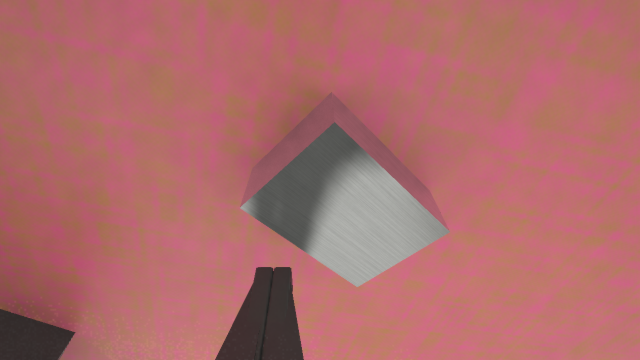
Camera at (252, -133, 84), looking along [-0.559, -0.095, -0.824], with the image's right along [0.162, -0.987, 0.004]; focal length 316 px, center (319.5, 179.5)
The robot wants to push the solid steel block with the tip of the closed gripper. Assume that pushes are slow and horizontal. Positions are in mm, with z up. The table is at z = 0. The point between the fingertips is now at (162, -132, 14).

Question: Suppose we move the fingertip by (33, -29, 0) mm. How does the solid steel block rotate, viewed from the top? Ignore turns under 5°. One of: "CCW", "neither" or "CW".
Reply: CCW

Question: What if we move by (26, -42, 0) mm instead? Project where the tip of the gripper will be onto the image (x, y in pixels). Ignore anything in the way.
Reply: (419, 237)

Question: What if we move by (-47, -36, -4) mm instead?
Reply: (348, 346)
